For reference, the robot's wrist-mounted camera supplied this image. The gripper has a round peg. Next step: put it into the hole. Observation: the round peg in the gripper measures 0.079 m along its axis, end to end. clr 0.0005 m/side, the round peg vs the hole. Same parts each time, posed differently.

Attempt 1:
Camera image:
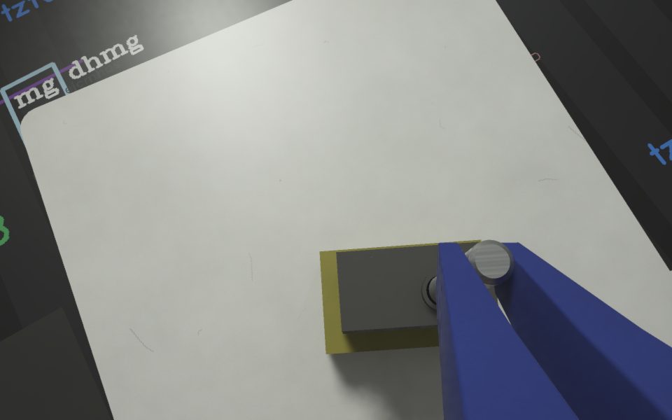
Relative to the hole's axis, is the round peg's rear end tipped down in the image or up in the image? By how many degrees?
0°
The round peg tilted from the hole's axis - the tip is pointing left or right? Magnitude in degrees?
0°
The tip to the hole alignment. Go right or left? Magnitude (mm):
0.1 mm right
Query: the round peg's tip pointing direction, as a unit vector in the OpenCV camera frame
[0.04, 0.25, 0.97]

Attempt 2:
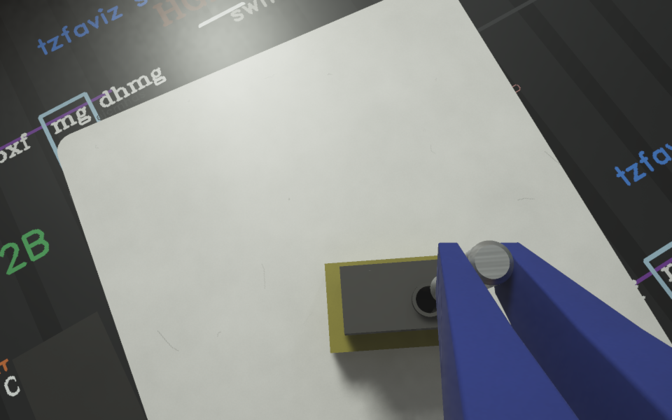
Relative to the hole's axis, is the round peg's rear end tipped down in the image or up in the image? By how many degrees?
0°
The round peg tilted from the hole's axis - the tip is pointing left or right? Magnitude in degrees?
1° right
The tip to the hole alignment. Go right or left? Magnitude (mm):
0.2 mm right
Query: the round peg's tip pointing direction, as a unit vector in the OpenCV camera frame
[0.05, 0.25, 0.97]

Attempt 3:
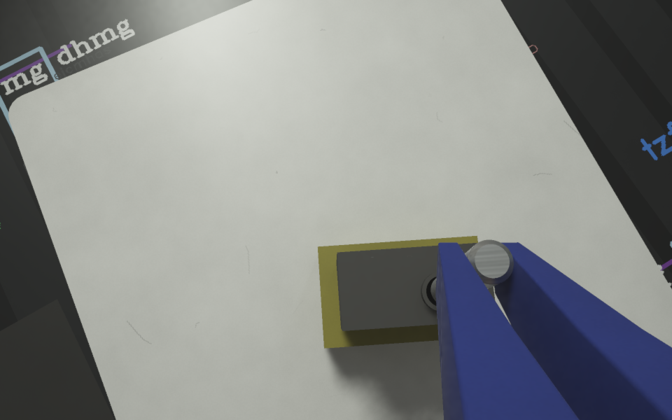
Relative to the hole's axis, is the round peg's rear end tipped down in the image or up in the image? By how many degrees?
3° up
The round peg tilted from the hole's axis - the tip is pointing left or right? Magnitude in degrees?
3° right
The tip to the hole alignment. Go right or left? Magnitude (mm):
0.1 mm left
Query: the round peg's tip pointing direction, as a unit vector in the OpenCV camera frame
[0.05, 0.26, 0.97]

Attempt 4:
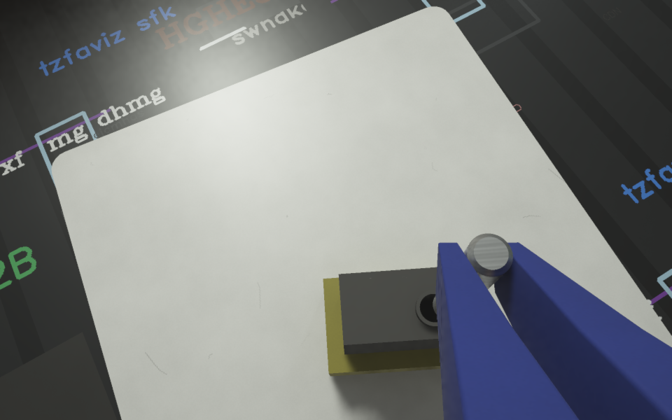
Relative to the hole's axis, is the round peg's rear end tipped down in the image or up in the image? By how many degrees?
0°
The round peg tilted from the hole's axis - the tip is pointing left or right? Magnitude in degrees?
1° right
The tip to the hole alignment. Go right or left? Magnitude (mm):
0.8 mm left
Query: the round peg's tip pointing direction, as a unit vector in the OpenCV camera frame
[0.06, 0.36, 0.93]

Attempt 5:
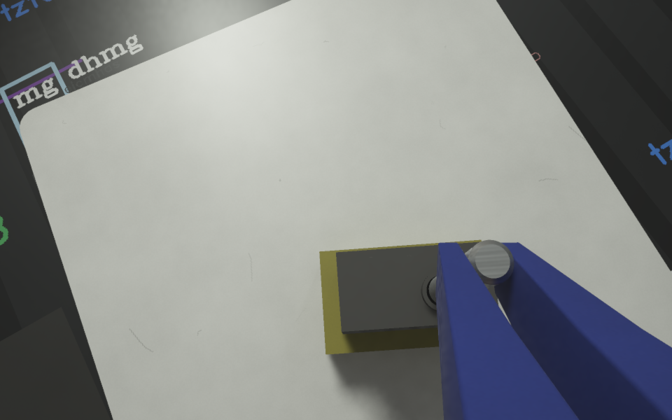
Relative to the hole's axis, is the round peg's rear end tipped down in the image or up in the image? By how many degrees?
0°
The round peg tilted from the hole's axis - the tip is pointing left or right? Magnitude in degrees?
0°
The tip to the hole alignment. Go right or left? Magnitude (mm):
0.0 mm
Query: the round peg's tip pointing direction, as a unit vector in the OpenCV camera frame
[0.04, 0.25, 0.97]

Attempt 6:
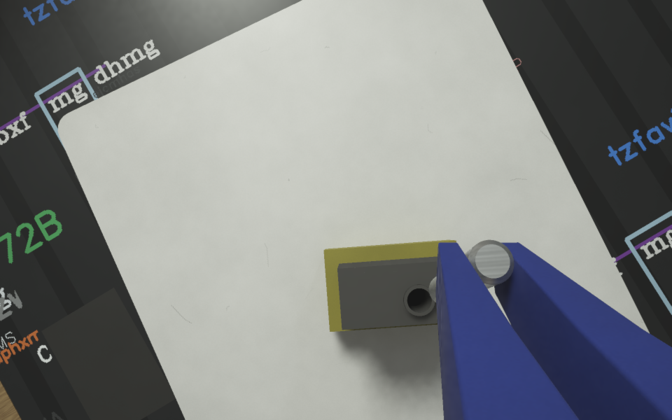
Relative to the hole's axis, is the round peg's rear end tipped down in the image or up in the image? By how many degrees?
12° up
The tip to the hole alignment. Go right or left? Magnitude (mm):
1.0 mm left
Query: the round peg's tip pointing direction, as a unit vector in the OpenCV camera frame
[0.04, 0.25, 0.97]

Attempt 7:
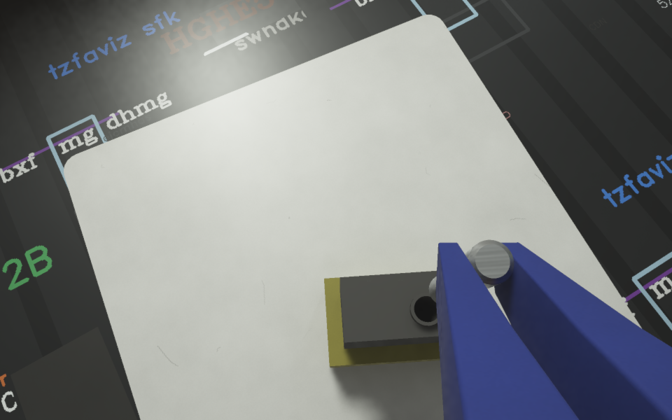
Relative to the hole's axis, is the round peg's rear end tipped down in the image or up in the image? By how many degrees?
4° down
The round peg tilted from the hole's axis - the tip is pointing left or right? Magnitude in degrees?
1° right
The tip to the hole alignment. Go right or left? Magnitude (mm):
1.9 mm right
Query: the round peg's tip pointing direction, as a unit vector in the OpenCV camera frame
[0.04, 0.25, 0.97]

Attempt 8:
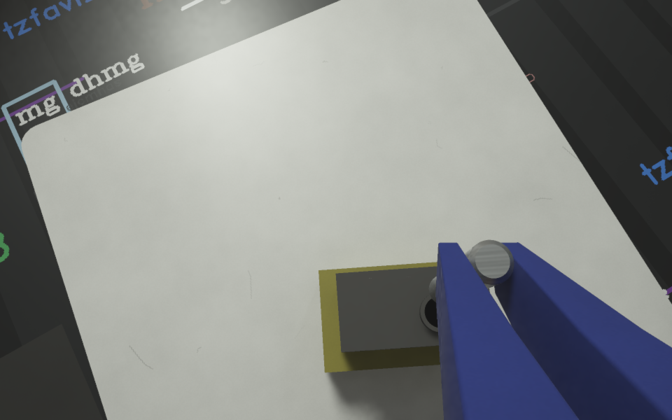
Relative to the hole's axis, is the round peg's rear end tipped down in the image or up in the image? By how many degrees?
1° down
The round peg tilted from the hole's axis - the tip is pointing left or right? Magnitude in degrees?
1° right
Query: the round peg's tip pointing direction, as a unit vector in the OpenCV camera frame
[0.04, 0.25, 0.97]
